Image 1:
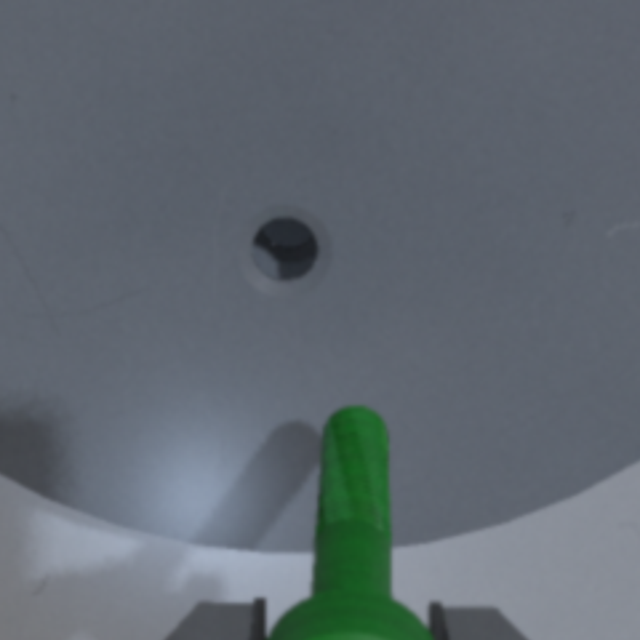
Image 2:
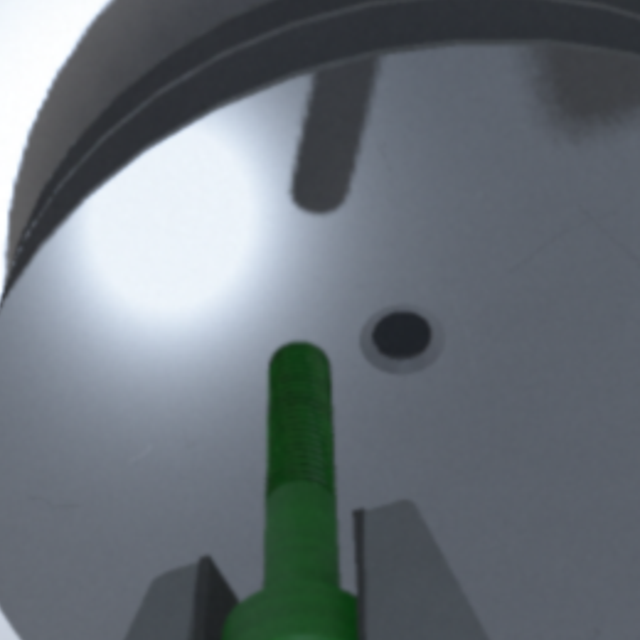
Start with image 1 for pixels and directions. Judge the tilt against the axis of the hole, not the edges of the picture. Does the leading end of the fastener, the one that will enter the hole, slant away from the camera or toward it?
toward
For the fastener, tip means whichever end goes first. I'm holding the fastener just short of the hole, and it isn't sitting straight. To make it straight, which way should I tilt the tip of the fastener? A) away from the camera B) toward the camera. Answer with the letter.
A
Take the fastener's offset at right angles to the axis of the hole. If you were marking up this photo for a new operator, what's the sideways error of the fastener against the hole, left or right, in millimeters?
Right, 7.0 mm
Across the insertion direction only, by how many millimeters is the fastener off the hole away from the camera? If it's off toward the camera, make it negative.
+12.3 mm
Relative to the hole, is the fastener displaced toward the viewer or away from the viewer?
Away from the viewer
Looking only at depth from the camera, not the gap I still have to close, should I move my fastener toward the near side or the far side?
Toward the near side.
